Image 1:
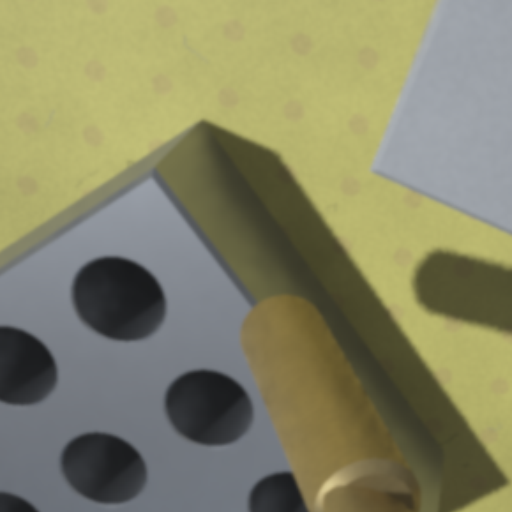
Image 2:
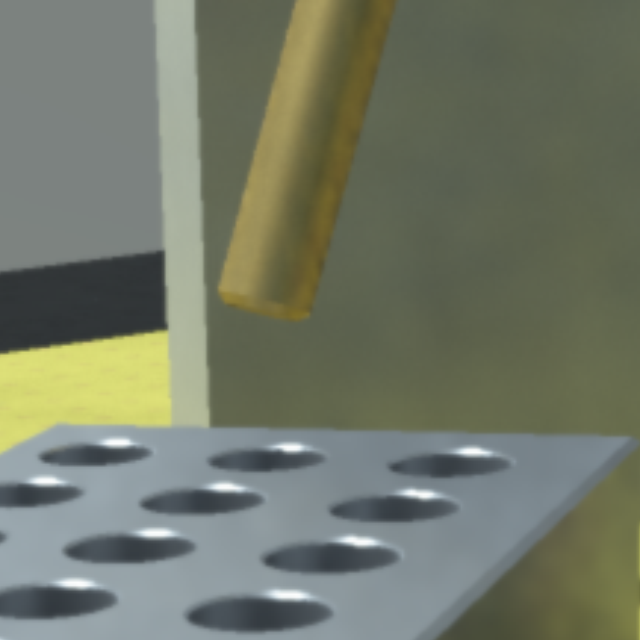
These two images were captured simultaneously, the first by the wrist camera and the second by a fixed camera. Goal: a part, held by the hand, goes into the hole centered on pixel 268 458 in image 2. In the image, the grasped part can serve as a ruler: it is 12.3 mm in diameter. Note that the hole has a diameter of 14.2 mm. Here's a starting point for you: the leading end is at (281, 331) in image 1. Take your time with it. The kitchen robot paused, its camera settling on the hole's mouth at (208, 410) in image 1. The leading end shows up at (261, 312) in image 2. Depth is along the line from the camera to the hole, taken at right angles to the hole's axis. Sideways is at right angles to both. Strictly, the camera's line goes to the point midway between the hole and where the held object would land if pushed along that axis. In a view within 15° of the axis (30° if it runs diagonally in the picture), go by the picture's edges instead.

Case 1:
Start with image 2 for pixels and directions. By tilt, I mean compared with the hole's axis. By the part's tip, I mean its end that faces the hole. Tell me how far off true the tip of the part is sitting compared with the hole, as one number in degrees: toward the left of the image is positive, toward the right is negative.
17°
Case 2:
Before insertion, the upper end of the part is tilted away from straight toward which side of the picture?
Right
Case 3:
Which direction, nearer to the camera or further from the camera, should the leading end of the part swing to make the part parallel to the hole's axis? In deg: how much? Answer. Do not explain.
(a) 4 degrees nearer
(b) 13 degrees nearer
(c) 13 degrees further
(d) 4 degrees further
c
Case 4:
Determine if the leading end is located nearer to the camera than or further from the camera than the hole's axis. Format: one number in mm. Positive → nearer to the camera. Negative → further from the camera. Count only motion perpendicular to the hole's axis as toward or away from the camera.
-26.0
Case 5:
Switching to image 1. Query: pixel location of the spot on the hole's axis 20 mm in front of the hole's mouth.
(177, 472)
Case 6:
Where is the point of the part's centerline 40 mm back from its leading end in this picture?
(348, 467)
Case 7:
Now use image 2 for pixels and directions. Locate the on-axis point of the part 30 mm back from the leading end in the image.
(323, 83)
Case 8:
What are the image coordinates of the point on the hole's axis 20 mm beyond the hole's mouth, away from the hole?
(263, 294)
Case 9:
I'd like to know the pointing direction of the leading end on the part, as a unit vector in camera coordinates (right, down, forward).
[-0.25, 0.96, 0.12]
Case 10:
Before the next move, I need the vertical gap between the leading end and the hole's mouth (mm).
13.7 mm
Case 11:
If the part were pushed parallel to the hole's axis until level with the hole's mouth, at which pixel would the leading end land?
(264, 416)
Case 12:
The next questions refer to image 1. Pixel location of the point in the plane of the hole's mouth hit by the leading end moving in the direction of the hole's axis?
(297, 295)
